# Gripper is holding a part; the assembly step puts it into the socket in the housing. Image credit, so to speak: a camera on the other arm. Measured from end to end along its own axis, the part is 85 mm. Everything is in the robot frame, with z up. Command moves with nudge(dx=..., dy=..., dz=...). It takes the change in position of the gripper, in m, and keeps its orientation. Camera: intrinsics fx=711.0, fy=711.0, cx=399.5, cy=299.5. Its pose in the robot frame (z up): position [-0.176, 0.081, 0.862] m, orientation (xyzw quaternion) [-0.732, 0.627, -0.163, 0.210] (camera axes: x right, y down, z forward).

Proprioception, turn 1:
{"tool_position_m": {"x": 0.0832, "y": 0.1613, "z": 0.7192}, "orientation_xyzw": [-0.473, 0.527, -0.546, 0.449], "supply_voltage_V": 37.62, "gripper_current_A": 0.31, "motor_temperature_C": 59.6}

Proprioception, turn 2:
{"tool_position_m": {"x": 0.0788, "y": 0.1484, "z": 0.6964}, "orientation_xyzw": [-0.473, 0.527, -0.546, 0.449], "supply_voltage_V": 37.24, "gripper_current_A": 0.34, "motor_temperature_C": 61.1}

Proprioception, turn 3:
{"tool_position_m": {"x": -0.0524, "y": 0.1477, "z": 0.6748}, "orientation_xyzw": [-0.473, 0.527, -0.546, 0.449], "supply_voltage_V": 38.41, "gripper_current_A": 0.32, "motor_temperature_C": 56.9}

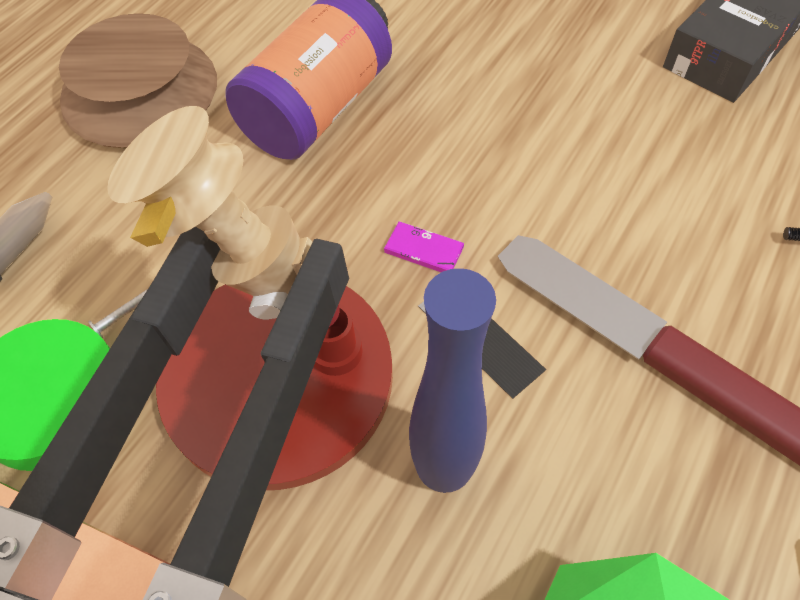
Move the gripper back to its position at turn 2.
nudge(dx=0.1312, dy=0.0007, dz=0.0216)

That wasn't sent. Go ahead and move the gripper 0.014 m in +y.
nudge(dx=0.0000, dy=0.0140, dz=0.0000)

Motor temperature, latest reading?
56.9 C
